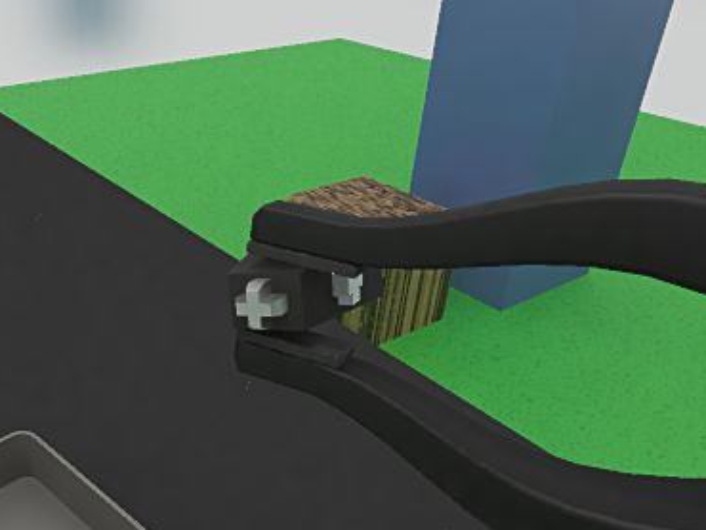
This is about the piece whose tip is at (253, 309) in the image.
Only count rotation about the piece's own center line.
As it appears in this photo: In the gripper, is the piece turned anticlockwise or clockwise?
Anticlockwise

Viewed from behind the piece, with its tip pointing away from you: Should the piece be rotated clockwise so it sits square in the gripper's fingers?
No

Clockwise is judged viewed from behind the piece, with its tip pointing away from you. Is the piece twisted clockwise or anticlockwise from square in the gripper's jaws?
Clockwise

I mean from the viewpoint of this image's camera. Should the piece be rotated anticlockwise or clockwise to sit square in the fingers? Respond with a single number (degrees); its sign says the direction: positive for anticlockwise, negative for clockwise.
-14
